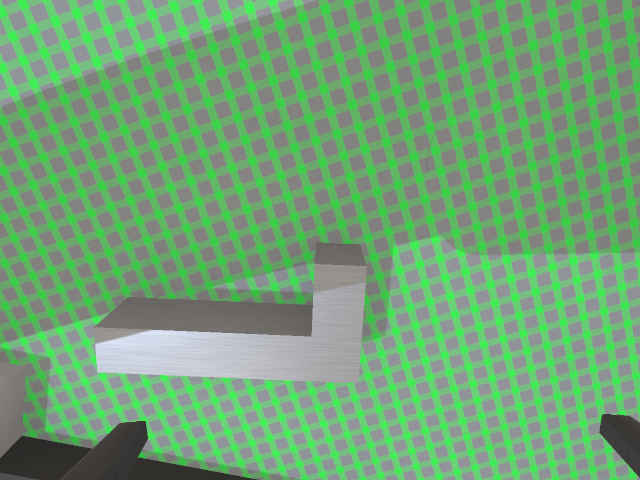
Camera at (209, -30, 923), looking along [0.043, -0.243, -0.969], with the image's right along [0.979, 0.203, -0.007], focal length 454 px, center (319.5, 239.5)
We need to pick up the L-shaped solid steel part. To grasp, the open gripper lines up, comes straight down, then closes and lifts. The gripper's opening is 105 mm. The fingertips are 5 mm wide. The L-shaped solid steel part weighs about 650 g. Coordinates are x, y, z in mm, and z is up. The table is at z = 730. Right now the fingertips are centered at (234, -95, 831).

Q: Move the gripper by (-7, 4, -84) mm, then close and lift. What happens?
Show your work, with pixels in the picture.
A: Open fingertips: (208, 285) and (464, 280)
Their height above the table: 17 mm
Way in: clear.
The fingers overlap it by 15 mm from their tips.
Width at the pads: 19 mm
Once gripped, the pads press on it head-on.
Weight: about 650 g
Center of mass: (257, 326), 39 mm horizontally from the middle of where it's gripped
The pads can hold that.
Answer: It's held firmly, and lifts cleanly.

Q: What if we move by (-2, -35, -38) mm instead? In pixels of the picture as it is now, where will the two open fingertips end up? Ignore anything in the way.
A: (173, 443) and (489, 439)
